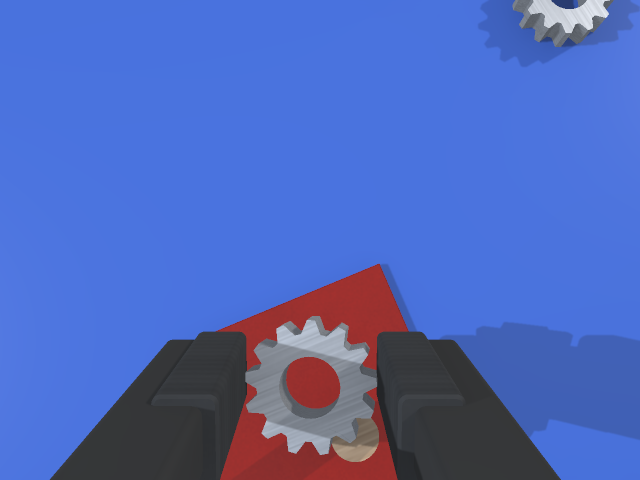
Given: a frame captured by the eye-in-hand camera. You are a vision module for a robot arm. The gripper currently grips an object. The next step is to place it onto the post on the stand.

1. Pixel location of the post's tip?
[355, 436]
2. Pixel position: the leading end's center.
[314, 379]
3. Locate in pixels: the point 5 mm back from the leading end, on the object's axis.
[311, 384]
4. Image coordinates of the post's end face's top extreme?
[354, 411]
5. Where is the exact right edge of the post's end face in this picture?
[379, 436]
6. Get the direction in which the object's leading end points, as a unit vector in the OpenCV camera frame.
[0.11, 0.02, 0.99]
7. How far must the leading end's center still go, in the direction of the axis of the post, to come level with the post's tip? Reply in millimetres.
Hard to tell when looking along the axis: probably 0 to 13 mm. A look from the side would help.
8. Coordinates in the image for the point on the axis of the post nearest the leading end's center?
[356, 439]
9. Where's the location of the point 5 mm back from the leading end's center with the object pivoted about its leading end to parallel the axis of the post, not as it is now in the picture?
[314, 380]
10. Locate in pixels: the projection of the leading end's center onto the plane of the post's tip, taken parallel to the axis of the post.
[315, 378]
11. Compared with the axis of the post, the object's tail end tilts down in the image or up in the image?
down
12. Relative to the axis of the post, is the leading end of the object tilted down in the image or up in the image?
up
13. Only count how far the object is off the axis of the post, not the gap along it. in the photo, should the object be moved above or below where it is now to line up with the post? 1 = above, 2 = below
2
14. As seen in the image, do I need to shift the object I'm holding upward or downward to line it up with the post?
downward
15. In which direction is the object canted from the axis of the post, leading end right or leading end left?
right
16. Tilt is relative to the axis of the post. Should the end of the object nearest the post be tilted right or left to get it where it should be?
left
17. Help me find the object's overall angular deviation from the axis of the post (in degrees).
11
